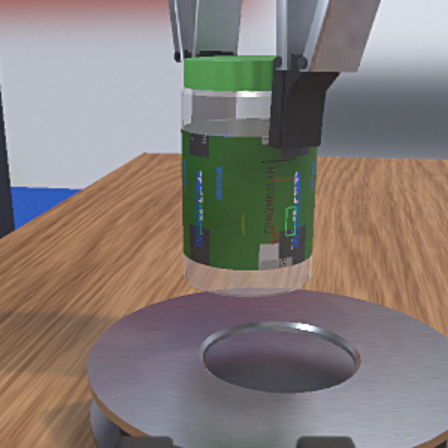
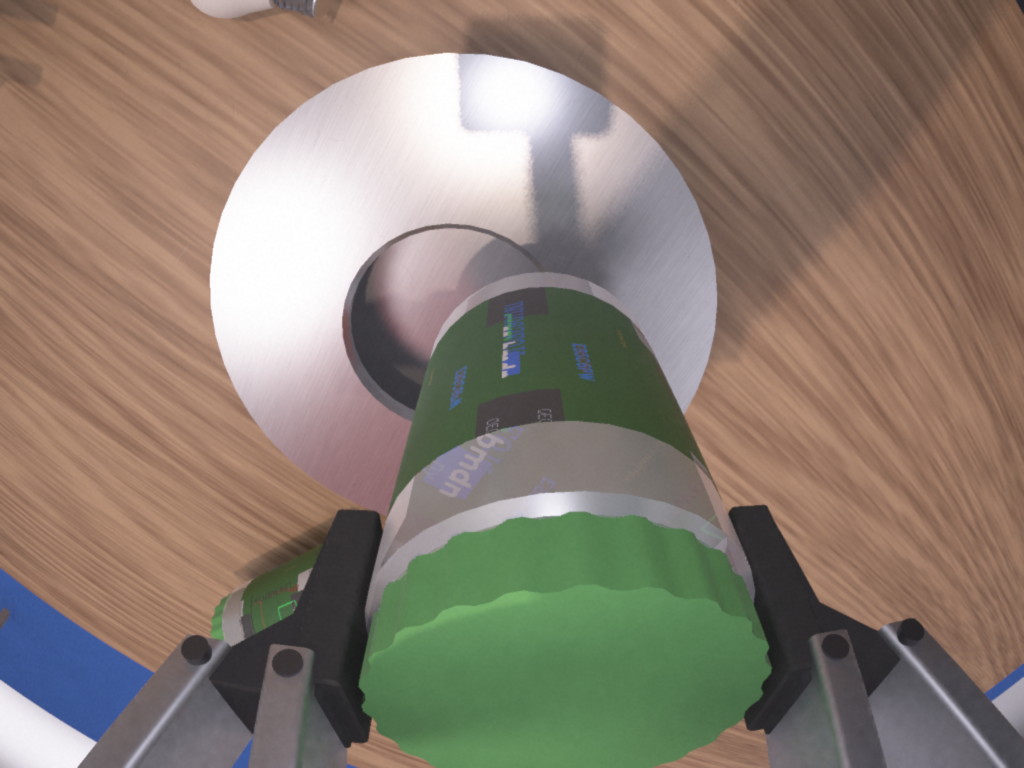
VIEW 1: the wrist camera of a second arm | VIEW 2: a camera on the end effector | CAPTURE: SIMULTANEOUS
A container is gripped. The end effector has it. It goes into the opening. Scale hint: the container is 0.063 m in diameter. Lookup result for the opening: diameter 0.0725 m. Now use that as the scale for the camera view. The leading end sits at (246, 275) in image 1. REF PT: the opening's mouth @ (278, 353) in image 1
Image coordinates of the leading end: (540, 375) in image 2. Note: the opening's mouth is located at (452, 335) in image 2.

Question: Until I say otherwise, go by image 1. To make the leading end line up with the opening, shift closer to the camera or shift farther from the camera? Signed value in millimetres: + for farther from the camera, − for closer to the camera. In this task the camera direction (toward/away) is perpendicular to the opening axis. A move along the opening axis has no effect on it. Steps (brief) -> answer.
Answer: Image 1: leading end at (246, 275), opening at (278, 353)
Image 2: leading end at (540, 375), opening at (452, 335)
Let g be the gap along the axis, d the offset away from image 1's camera, and s the offset to the right in image 1
s ≈ -16.4 mm
In image 1 it looks 37.6 mm out along the axis: 0.9 g + 0.44 d + 0.01 s = 37.6
In image 2 it looks 26.9 mm across the axis (right is positive): 0.95 d - 0.32 s = 26.9
Solving: g = 30.8 mm, d = 22.8 mm
Final answer: -22.8
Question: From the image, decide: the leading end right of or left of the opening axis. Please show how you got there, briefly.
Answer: Leading end at (246, 275), opening at (278, 353)
Gap along the axis ≈ 30.9 mm
Pushed straight in, it lands at (245, 332)
Its miss has a component of 33.4 px left
Scale that way ≈ 2.04 px/mm
Offset = 33.4 / 2.04 = 16.4 mm
Final answer: Left
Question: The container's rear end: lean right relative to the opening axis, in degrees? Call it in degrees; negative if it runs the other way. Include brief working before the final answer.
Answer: Leading end at (246, 275)
50 mm back along its center line: (248, 175)
If it were straight, that would be at (248, 175)
The difference has a component of 0.0 px right
At about 2.13 px/mm, that's 0.0 / 2.13 = 0.0 mm
Its rear end leans asin(0.0 / 50) = 0° that way
Final answer: 0
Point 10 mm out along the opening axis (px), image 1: (279, 334)
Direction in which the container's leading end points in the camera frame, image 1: [0.02, 0.94, 0.34]
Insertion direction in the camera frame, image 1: [0.02, 0.94, 0.34]
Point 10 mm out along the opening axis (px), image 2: (449, 348)
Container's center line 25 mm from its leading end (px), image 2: (545, 423)
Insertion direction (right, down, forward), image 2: [0.00, -0.48, 0.87]
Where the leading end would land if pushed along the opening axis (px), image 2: (536, 331)
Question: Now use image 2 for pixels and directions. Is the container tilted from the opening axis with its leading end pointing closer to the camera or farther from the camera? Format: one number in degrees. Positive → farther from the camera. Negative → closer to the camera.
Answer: 0
